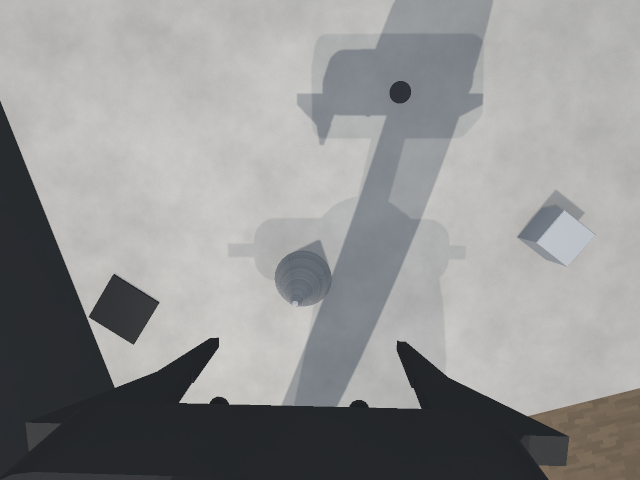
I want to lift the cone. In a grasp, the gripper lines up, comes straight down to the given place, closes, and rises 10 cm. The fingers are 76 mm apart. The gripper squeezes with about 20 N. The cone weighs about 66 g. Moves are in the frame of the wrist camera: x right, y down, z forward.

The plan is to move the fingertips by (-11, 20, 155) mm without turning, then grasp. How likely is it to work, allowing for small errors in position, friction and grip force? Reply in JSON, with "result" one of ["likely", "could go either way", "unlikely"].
{"result": "unlikely"}

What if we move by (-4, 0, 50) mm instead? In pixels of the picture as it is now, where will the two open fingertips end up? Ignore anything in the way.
(236, 317) and (371, 320)

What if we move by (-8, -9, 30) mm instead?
(219, 309) and (369, 311)

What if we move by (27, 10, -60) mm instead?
(258, 439) and (547, 447)

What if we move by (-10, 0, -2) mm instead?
(194, 343) and (373, 346)

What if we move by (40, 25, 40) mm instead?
(313, 368) and (455, 371)

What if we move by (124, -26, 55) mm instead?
(458, 270) and (593, 272)

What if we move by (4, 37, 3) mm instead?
(229, 423) and (404, 428)

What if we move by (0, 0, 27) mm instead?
(233, 327) and (385, 330)
